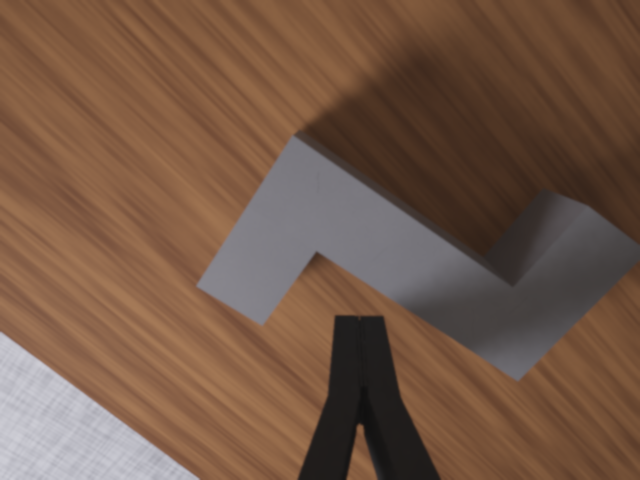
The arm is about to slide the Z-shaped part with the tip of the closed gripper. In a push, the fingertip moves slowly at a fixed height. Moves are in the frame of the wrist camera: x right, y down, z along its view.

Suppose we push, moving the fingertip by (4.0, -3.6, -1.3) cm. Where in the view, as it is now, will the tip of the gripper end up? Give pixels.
(488, 231)

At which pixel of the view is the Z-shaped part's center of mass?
(407, 254)

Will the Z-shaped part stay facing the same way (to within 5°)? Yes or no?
No

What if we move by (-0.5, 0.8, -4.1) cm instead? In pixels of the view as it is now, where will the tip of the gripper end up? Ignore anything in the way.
(353, 405)

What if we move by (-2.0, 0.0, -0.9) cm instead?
(297, 343)

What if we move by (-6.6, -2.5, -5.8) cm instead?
(61, 279)

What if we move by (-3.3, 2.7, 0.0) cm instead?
(261, 413)

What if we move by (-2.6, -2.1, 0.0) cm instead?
(281, 274)

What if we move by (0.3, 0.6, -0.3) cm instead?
(367, 355)
